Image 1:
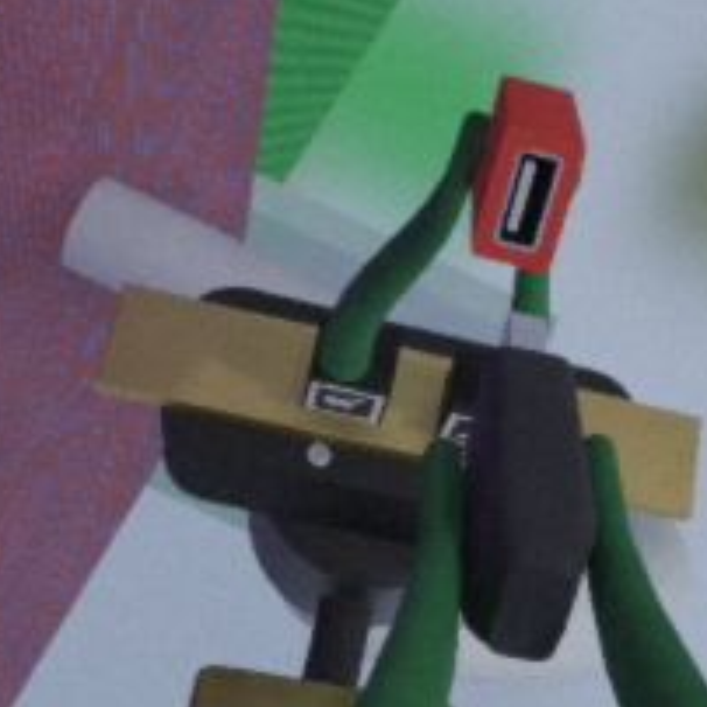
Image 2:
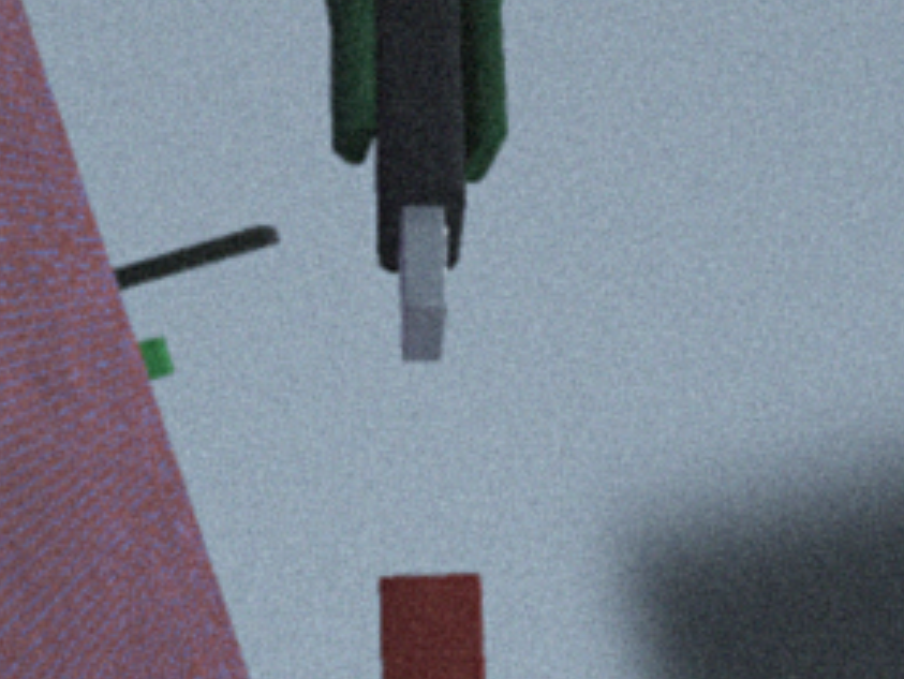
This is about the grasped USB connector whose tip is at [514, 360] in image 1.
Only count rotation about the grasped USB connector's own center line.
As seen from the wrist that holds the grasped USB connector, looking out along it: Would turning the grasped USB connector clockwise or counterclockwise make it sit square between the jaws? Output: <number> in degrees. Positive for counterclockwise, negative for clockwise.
+14
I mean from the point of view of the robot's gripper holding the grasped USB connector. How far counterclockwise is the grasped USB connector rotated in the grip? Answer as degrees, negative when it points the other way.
-14
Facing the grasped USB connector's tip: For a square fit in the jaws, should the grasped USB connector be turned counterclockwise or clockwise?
Clockwise
